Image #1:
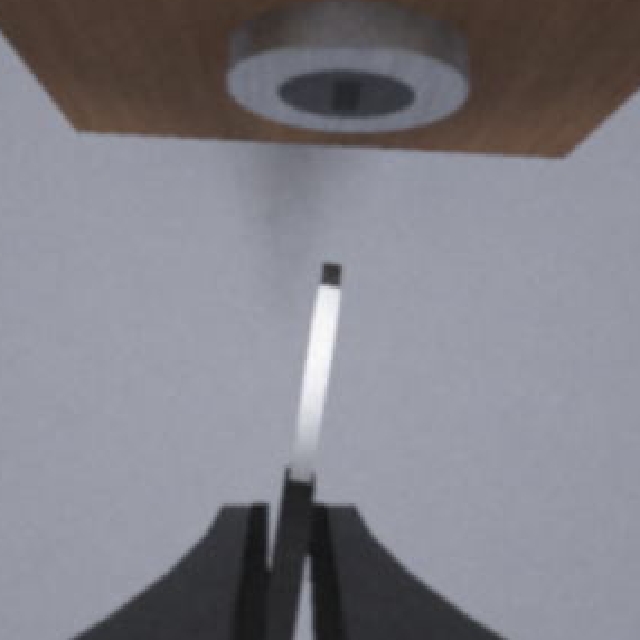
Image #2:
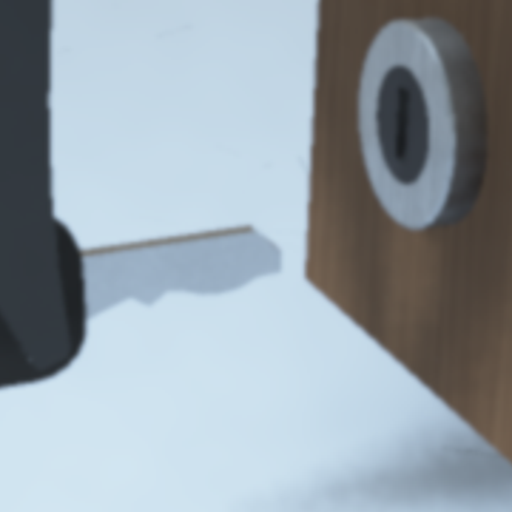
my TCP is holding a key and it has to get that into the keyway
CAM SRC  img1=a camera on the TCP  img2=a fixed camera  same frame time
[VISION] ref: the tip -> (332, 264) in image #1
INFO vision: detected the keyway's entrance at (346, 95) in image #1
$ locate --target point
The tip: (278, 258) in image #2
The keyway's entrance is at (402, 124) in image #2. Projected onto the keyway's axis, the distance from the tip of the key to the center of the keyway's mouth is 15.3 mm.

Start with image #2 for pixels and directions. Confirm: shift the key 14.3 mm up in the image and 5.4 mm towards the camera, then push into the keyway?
No. Swing the key's rear end 7.5° towards the camera, pivoting on its tip. Then make that move, and guide it straight in.
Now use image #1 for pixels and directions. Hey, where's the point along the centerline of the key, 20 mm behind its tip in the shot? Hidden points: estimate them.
(304, 444)
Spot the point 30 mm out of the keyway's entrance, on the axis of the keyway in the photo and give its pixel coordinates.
(334, 394)
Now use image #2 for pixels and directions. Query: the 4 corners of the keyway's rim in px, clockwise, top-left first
(399, 85), (409, 91), (405, 164), (395, 157)
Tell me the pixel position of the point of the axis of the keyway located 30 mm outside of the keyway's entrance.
(163, 146)
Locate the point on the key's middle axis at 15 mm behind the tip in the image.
(153, 277)
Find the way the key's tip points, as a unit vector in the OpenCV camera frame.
[0.92, -0.09, 0.38]
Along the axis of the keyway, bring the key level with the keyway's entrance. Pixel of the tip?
(394, 243)
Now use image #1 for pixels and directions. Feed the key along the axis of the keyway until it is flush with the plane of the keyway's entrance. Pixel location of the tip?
(337, 138)
